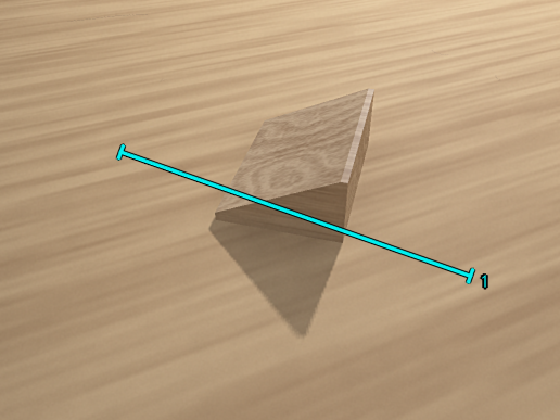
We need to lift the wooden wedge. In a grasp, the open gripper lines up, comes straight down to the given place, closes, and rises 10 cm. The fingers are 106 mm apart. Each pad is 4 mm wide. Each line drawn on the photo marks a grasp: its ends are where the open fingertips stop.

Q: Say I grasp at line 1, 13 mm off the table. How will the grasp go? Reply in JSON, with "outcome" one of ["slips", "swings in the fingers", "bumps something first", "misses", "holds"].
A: {"outcome": "misses"}
